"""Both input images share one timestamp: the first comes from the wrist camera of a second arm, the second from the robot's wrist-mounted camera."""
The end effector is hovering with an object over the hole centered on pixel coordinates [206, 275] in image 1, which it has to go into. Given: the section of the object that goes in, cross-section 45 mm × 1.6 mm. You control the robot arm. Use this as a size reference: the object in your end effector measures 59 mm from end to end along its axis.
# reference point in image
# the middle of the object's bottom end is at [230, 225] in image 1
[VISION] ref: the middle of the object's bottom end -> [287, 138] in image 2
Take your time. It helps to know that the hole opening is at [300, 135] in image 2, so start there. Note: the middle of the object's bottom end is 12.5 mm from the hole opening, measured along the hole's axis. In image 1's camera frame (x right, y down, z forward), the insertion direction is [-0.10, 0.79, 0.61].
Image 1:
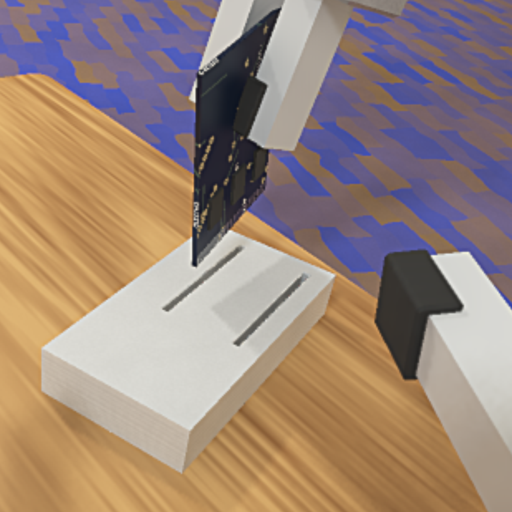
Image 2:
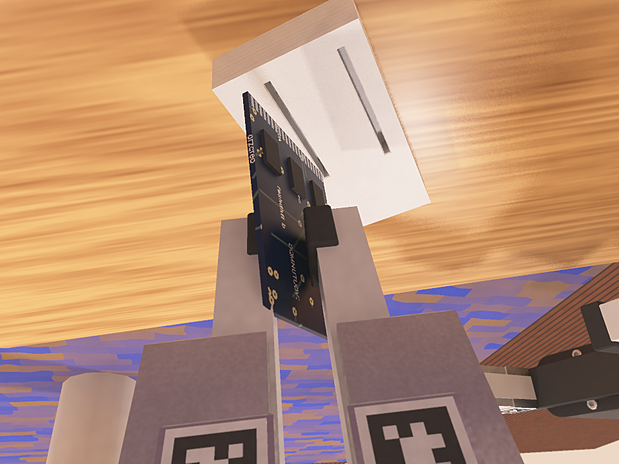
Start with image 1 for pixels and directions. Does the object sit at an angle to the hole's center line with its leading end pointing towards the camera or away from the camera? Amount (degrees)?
away, 7 deg

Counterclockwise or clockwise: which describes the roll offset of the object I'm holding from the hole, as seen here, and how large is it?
Counterclockwise, 3°.

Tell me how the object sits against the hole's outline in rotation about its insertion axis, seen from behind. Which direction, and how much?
Counterclockwise, 3 degrees

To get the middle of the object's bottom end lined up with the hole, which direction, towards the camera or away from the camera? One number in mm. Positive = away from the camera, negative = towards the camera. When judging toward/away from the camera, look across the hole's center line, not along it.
-10.3

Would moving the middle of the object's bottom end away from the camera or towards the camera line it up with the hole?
towards

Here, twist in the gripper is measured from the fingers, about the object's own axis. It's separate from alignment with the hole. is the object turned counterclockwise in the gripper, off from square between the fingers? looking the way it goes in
yes

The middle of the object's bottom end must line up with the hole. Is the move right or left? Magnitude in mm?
left, 4.6 mm

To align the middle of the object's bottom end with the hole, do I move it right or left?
left

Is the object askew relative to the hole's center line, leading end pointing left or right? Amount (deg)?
right, 6 deg

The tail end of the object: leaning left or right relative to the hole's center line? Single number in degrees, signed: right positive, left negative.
-6
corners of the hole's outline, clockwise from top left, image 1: [161, 308], [239, 244], [245, 247], [167, 311]
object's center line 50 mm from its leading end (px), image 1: [240, 69]
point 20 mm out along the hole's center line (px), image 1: [216, 218]
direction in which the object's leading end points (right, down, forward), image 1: [0.02, 0.72, 0.70]
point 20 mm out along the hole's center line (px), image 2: [306, 179]
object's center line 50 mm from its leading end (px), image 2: [310, 298]
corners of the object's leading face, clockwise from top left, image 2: [242, 93], [248, 91], [321, 173], [317, 174]
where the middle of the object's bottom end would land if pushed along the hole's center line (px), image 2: [284, 111]
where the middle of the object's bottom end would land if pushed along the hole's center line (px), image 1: [224, 260]

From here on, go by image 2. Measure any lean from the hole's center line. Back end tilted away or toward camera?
away

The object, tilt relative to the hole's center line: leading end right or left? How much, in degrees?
left, 1 deg

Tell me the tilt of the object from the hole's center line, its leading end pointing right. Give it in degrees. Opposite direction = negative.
-1
